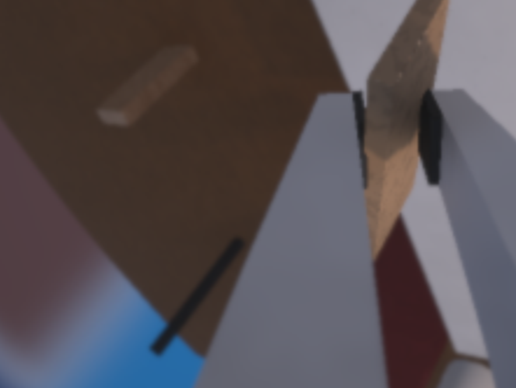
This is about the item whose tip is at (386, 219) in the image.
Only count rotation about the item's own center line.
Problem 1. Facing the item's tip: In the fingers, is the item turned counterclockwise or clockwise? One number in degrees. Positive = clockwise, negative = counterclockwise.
-30
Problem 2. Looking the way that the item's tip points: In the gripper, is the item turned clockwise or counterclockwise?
Clockwise
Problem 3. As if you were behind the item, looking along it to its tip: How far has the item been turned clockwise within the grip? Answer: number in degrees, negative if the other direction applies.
30
